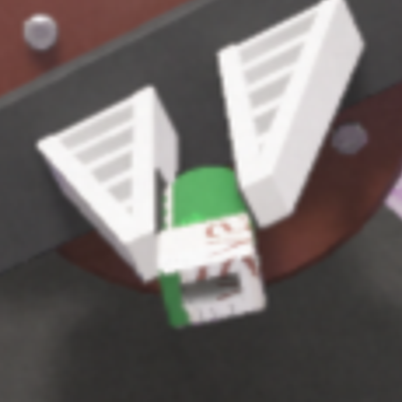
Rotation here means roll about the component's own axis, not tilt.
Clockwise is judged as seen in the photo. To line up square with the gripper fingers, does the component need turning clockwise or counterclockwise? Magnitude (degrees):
Counterclockwise, 13.8 deg
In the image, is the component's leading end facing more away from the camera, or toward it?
Toward
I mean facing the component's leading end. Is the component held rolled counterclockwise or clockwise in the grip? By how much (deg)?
Clockwise, 13.8 deg
